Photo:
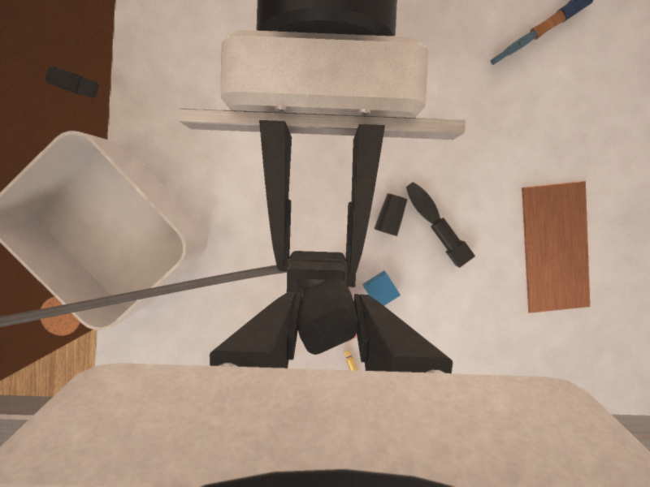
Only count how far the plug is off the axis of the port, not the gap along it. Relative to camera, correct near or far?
Far
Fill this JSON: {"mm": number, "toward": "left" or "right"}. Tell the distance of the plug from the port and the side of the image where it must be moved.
{"mm": 4.5, "toward": "left"}
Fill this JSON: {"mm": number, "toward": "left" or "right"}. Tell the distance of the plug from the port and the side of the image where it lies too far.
{"mm": 4.5, "toward": "right"}
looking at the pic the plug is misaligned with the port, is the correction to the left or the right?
to the left
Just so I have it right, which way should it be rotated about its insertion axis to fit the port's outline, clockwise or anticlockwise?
Clockwise
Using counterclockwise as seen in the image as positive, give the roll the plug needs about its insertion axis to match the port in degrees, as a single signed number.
-28
